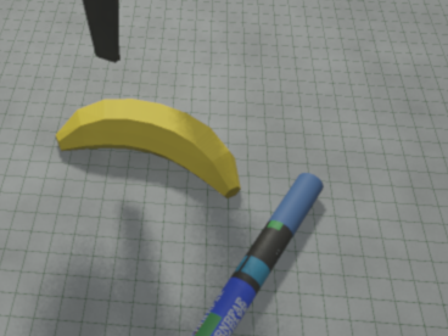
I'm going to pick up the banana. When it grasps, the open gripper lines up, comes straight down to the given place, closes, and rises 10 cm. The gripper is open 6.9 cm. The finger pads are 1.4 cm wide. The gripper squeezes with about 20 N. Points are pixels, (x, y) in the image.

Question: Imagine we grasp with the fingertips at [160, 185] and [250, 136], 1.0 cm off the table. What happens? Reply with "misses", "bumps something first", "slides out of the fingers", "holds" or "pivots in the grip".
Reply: holds
